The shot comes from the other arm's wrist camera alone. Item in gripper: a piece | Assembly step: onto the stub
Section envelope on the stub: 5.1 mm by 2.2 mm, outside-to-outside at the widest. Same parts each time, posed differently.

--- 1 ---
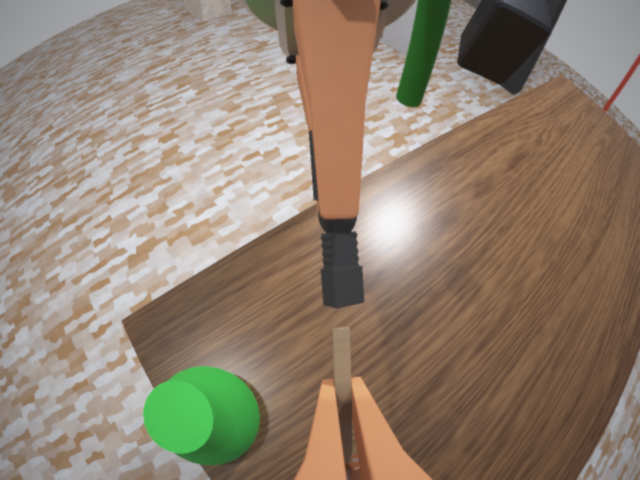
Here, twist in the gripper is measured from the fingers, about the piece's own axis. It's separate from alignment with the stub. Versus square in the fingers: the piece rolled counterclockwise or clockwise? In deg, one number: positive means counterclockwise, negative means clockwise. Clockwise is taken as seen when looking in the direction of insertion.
28
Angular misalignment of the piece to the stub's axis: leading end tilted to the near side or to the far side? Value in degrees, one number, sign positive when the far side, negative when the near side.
4
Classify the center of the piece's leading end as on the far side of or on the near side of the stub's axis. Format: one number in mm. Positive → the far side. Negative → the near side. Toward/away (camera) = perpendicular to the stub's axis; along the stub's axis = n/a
2
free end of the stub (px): (340, 328)
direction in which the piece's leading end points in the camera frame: [0.07, 1.00, 0.00]

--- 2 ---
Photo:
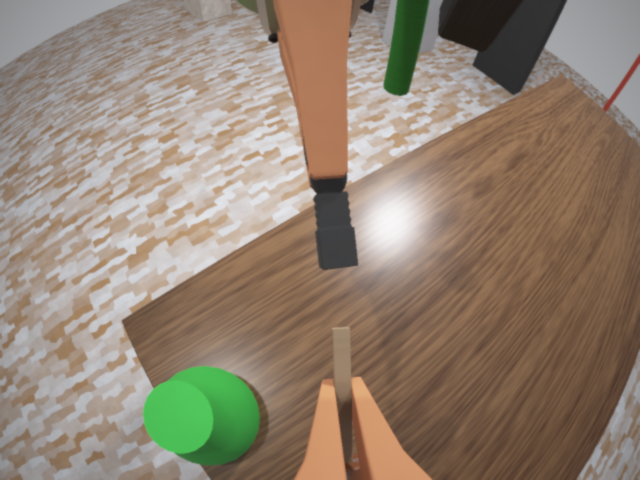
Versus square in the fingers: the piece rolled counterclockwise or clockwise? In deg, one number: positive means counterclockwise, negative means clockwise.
6
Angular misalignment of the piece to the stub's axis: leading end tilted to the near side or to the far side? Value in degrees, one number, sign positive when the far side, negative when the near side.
6
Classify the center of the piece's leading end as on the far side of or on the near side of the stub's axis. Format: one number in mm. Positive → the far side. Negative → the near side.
0
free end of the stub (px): (340, 328)
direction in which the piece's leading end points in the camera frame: [0.11, 0.99, 0.03]
